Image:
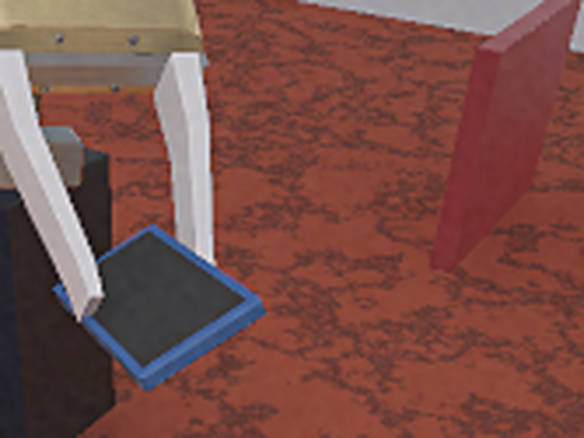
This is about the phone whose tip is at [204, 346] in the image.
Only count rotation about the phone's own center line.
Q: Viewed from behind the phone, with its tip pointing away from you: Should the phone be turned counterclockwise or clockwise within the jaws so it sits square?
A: counterclockwise

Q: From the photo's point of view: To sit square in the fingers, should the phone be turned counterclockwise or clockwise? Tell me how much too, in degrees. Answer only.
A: 28° clockwise

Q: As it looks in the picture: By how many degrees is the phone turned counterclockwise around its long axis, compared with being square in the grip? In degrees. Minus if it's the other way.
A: +28
